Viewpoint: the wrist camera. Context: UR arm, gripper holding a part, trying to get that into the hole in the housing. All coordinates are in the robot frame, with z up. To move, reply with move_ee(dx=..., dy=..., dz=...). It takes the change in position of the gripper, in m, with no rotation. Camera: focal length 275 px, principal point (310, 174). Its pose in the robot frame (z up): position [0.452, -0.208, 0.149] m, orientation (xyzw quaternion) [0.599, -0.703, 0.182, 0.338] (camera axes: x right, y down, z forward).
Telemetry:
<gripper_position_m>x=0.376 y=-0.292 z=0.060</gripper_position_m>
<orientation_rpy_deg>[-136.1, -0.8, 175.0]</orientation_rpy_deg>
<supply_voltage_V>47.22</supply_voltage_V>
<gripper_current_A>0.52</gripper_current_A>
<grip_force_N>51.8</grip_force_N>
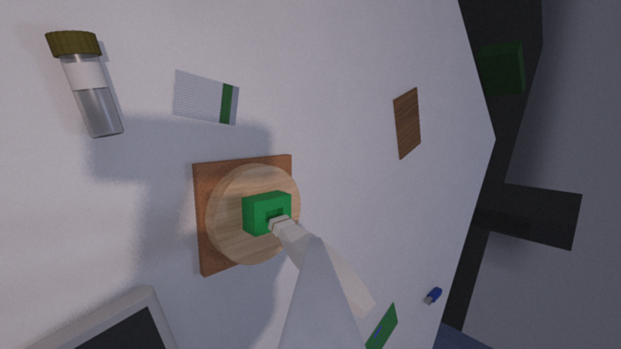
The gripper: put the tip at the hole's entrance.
move_ee(dx=0.003, dy=0.000, dz=-0.001)
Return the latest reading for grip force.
51.8 N
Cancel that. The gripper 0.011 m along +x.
move_ee(dx=0.011, dy=0.000, dz=0.000)
